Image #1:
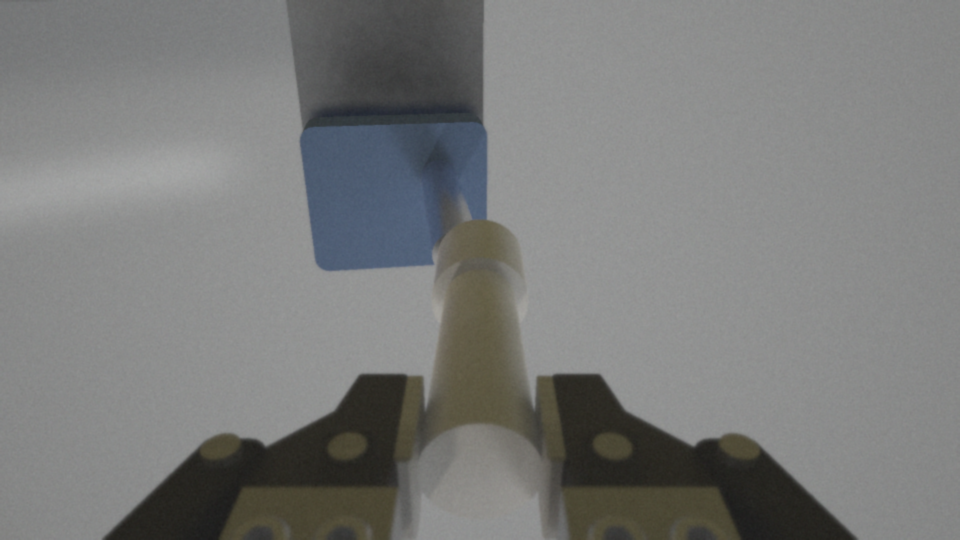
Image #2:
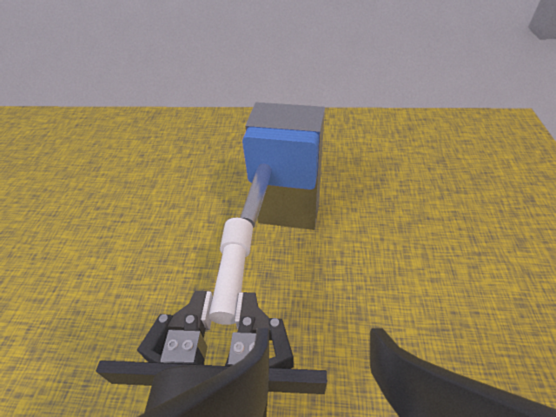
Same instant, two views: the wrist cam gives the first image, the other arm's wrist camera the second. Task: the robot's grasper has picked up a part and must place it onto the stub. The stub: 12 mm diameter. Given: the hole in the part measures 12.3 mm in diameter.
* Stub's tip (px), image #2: (246, 223)
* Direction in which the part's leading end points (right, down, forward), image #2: [0.06, -0.74, 0.67]
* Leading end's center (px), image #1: (479, 258)
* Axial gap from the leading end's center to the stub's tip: 0.0036 m

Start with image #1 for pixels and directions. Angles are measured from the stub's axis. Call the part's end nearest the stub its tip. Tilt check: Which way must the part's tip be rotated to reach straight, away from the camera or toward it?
The tip must be rotated 2.0° toward the camera.
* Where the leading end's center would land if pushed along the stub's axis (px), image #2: (240, 222)
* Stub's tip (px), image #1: (457, 253)
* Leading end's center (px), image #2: (238, 226)
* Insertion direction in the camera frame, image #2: [0.19, -0.73, 0.65]
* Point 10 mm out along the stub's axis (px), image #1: (462, 272)
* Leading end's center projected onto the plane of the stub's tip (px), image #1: (477, 251)
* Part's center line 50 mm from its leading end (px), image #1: (479, 390)
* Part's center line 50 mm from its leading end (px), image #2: (228, 290)
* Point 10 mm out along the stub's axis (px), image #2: (243, 234)

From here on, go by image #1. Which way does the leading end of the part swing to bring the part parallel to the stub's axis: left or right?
Left

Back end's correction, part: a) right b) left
a

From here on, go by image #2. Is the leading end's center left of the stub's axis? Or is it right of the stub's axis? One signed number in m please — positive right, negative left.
-0.0046
